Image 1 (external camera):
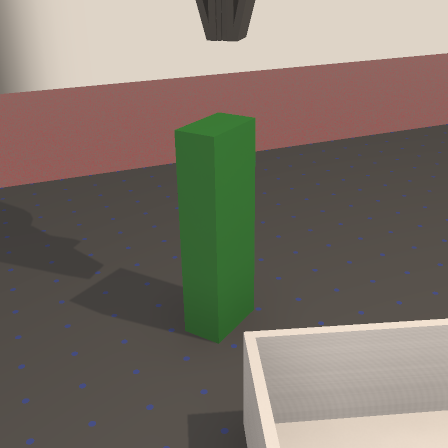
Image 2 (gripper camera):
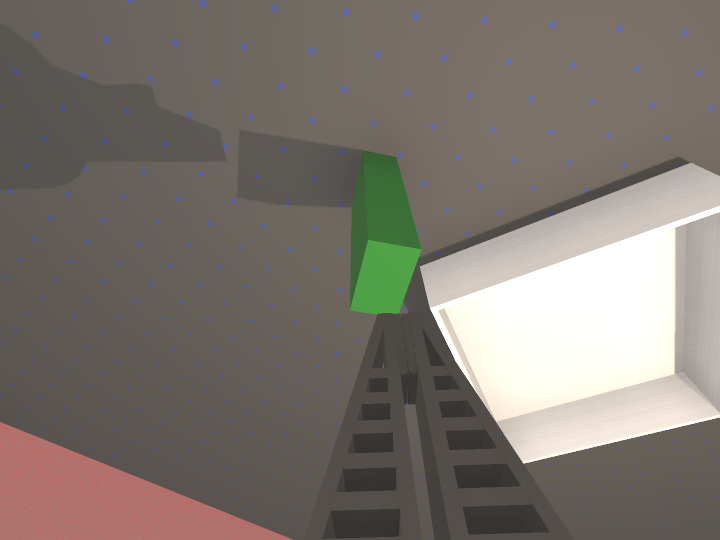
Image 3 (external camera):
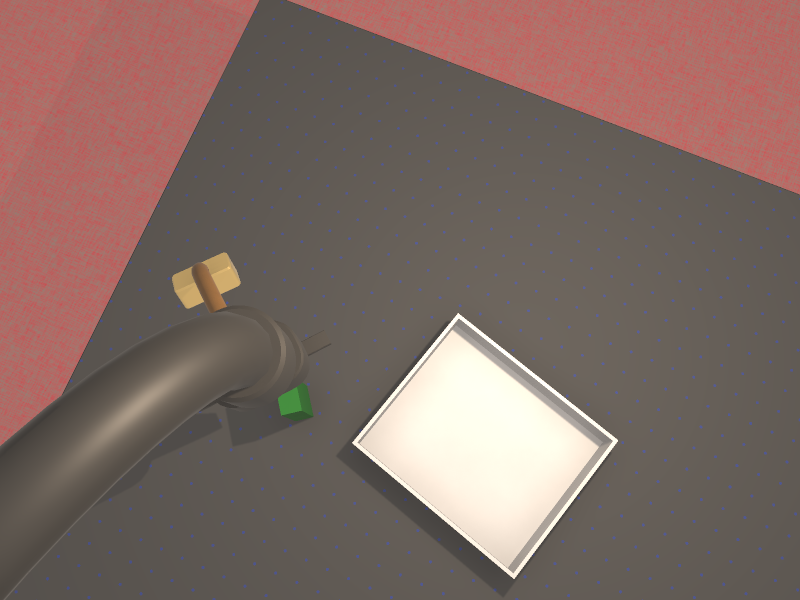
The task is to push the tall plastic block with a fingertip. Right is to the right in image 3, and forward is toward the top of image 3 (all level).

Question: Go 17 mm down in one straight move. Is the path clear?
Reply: Yes
